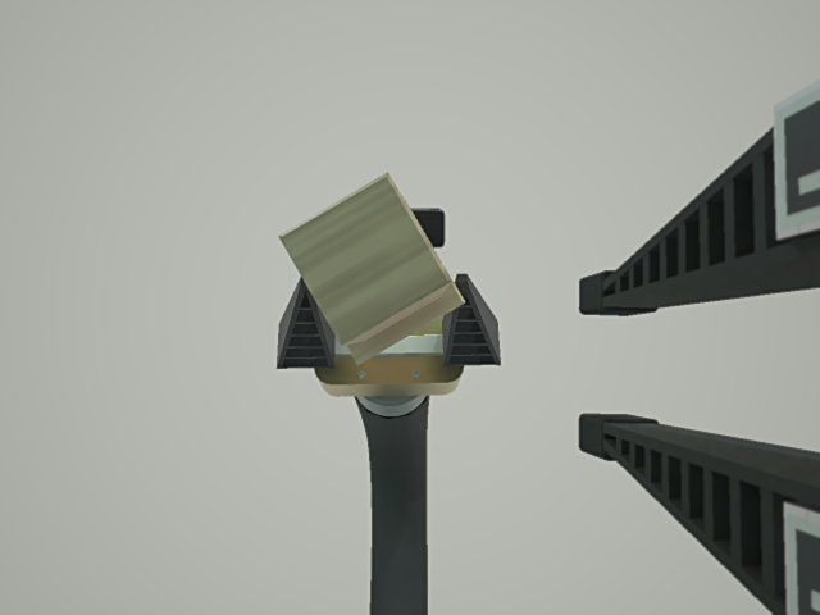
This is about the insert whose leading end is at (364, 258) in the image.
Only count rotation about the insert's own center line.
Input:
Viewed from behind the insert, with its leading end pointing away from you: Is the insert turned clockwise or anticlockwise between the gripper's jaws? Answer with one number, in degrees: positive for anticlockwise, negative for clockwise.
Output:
-29.3
